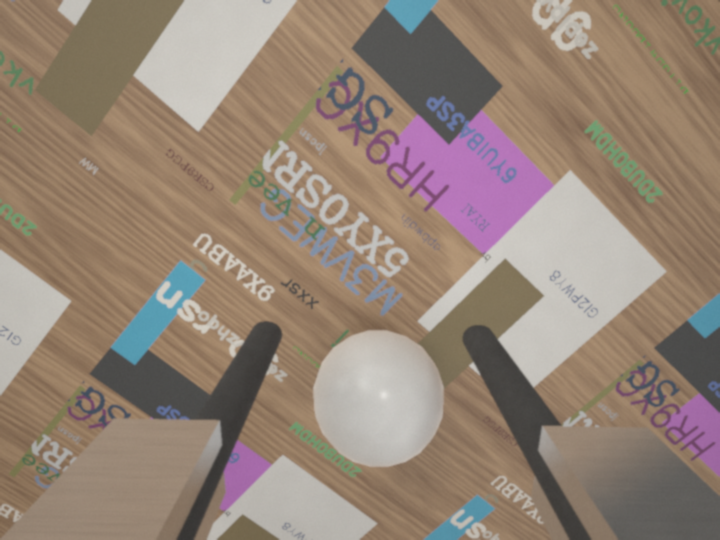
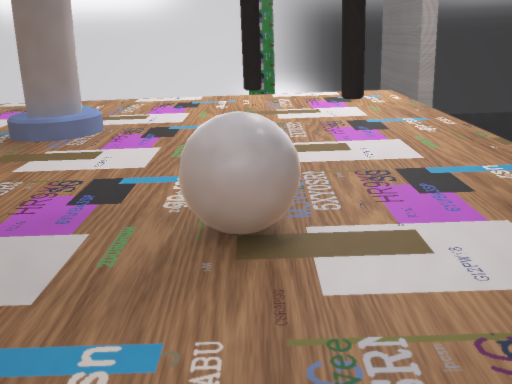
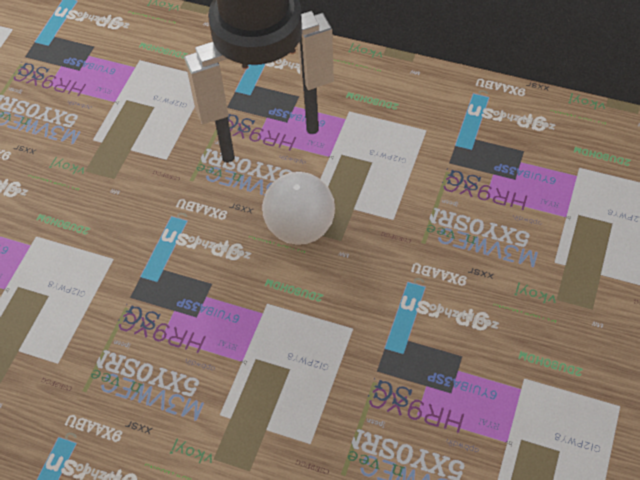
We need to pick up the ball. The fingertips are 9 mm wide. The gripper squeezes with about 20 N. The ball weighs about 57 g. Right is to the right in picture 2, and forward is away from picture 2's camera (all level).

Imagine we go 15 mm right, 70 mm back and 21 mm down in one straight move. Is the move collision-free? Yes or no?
No
